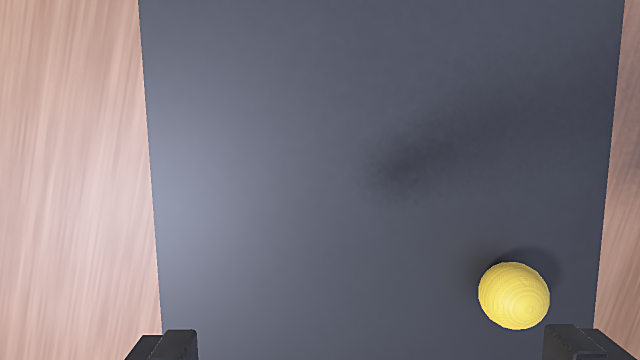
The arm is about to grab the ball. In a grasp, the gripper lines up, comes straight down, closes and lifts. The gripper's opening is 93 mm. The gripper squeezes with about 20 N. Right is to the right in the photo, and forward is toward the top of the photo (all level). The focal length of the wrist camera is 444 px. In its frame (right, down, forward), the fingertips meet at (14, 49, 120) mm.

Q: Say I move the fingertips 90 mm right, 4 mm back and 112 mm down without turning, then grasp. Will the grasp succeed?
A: No

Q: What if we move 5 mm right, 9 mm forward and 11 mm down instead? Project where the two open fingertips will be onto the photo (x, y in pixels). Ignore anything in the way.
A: (224, 311) and (540, 307)
